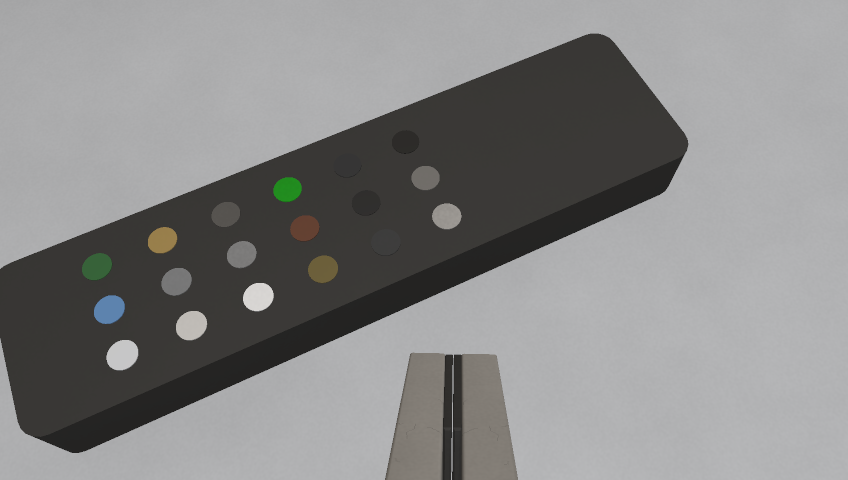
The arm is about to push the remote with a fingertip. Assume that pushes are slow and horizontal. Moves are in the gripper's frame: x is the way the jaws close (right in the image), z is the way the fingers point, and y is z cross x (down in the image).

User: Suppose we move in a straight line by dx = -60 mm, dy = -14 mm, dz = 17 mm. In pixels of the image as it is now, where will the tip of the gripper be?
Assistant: [205, 289]

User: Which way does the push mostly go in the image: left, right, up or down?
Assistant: left

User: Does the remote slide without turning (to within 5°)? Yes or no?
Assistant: No
